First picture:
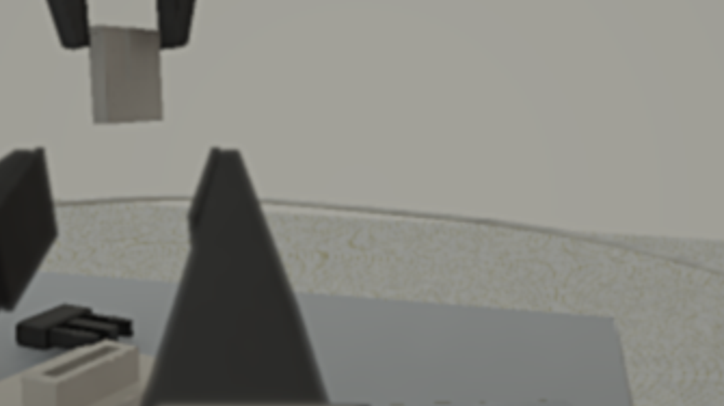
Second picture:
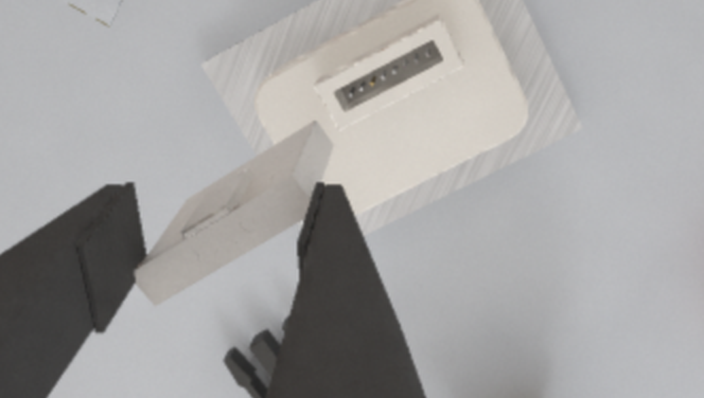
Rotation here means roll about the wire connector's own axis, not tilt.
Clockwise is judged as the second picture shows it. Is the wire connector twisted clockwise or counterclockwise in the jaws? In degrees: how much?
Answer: 31.8 degrees counterclockwise
